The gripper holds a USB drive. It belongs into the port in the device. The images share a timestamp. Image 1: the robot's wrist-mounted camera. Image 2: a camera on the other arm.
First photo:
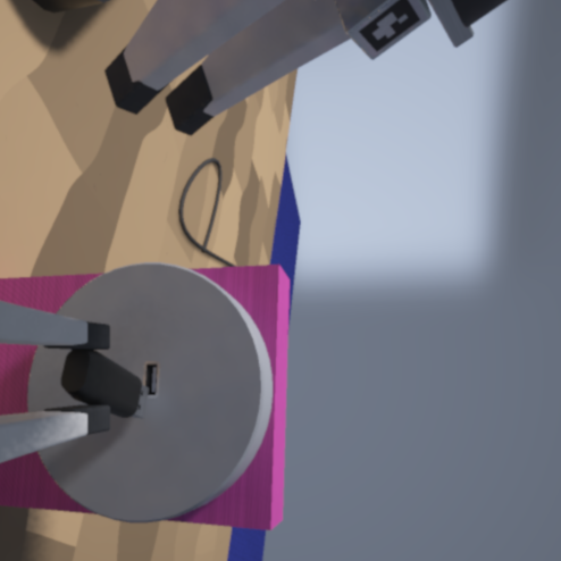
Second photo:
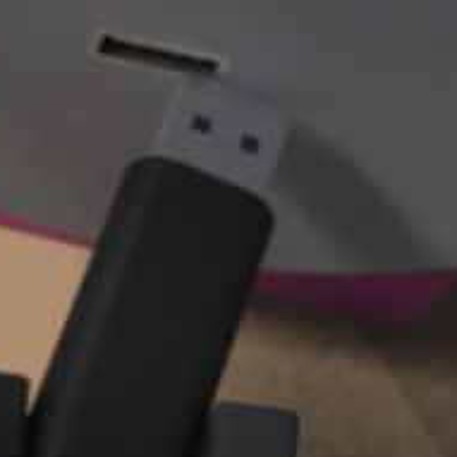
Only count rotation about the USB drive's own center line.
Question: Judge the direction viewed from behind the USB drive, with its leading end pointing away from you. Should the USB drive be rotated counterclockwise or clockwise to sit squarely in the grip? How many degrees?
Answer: 4° counterclockwise
